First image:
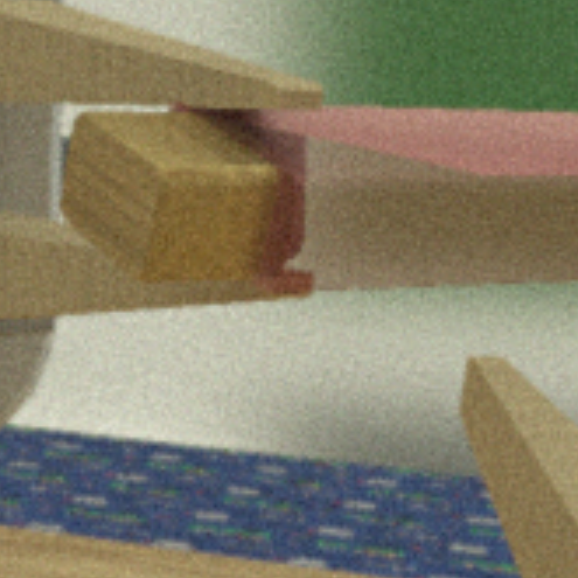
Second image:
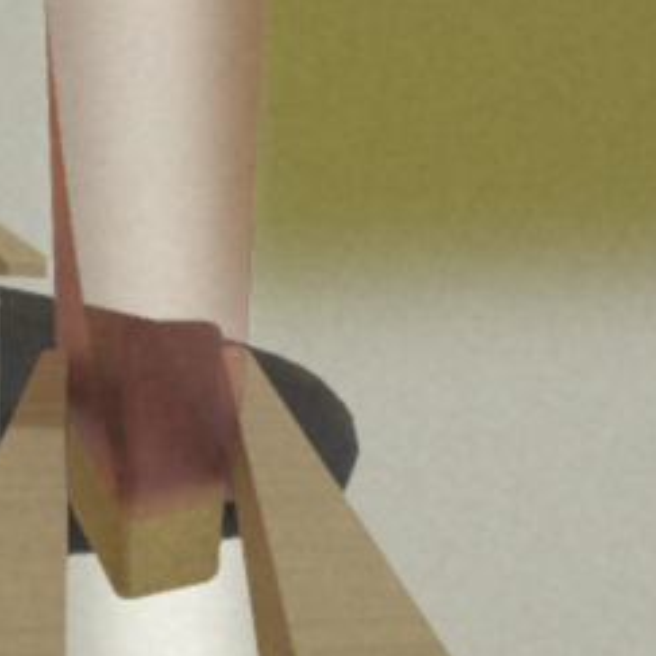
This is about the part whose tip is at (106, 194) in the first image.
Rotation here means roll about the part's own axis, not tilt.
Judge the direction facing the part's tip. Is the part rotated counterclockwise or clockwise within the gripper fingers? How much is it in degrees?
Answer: 16.9 deg clockwise

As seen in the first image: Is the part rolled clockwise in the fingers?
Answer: yes
